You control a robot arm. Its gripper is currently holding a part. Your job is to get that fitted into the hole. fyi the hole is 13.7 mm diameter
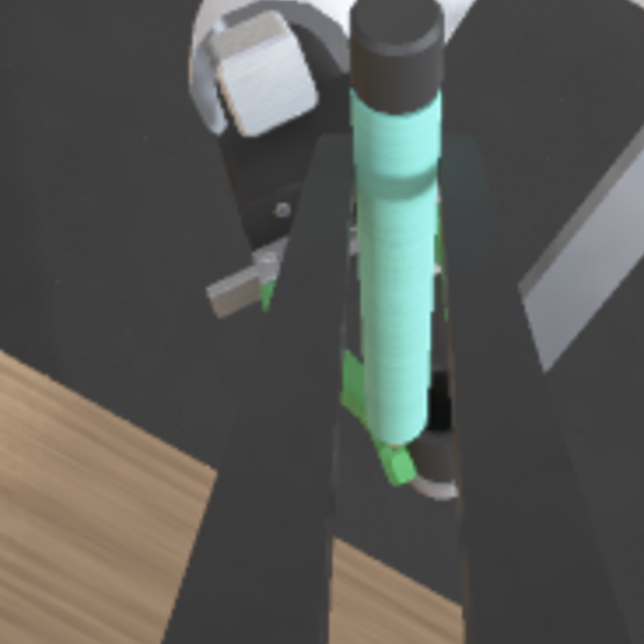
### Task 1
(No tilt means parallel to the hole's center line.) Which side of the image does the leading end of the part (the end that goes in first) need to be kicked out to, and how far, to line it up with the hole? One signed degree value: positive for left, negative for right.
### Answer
-4°
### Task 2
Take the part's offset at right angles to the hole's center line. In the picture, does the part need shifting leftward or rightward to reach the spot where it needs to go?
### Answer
It needs shifting rightward.
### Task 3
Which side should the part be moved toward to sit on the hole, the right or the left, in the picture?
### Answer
right
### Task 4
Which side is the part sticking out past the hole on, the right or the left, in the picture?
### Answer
left
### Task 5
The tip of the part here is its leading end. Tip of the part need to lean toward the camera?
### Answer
No
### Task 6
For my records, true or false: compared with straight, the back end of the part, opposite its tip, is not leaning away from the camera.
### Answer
False
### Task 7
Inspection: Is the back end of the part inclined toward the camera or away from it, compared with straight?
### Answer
The back end is inclined 4° away from the camera.
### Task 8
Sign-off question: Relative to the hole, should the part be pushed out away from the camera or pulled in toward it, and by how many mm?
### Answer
Out away from the camera, 9.8 mm
